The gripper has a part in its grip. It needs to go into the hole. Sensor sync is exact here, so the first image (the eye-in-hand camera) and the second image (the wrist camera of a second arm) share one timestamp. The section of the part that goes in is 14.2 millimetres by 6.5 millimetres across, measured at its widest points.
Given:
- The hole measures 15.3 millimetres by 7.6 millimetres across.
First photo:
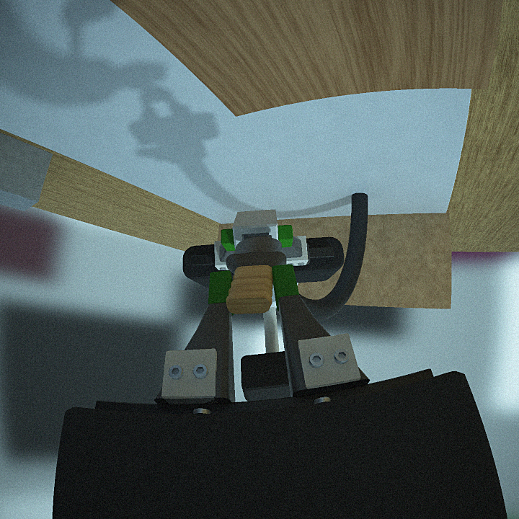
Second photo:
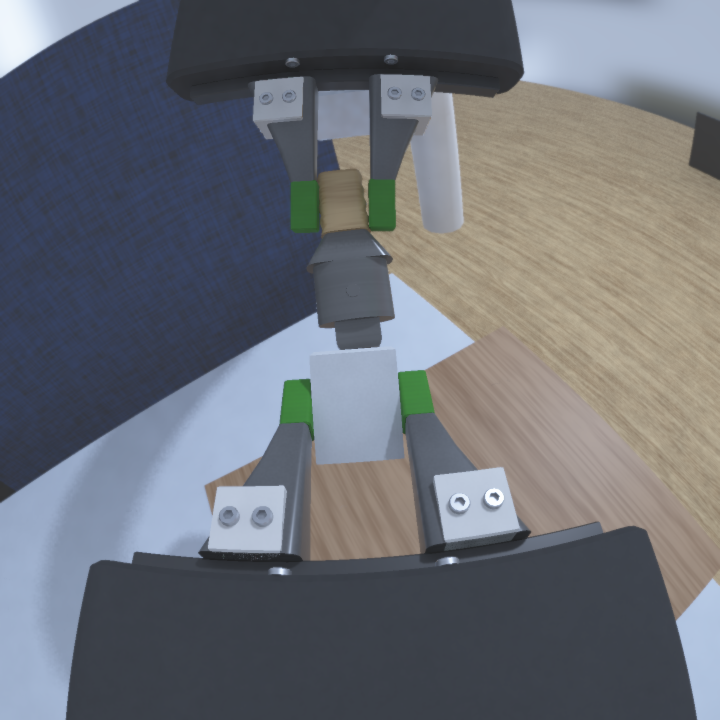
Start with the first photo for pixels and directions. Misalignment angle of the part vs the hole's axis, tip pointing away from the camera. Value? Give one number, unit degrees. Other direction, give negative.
0
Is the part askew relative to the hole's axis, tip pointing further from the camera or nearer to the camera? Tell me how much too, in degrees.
0 degrees
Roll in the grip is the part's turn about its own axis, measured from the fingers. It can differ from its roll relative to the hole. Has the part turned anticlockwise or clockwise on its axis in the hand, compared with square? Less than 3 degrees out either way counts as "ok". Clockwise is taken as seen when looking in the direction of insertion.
ok
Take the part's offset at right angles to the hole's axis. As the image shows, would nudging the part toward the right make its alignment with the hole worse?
Yes
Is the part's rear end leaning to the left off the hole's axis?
Yes
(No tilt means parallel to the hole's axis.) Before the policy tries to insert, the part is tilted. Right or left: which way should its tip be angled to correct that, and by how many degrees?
Left, 3 degrees
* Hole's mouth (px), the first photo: [255, 239]
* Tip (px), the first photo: [260, 240]
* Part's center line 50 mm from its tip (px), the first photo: [252, 284]
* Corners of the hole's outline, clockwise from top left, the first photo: [241, 234], [268, 232], [269, 244], [243, 246]
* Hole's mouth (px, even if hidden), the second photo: [352, 353]
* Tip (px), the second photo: [360, 349]
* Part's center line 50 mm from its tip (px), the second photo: [343, 211]
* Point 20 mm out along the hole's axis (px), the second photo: [348, 293]
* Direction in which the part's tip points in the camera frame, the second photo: [0.12, 0.98, -0.15]
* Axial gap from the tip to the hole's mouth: 1.0 mm
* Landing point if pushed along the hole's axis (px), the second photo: [360, 352]
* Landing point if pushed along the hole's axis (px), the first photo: [260, 239]
